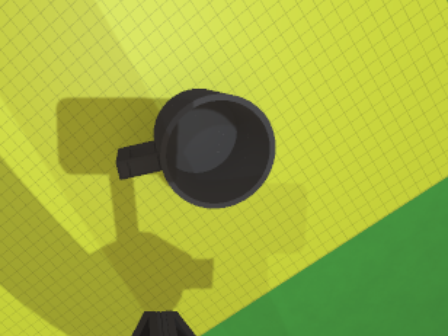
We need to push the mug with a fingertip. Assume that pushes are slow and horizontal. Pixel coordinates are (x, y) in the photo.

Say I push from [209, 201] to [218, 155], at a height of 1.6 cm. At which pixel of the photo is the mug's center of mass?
[195, 143]

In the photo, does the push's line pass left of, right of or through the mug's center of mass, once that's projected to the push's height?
Right of it

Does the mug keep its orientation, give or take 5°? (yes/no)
no
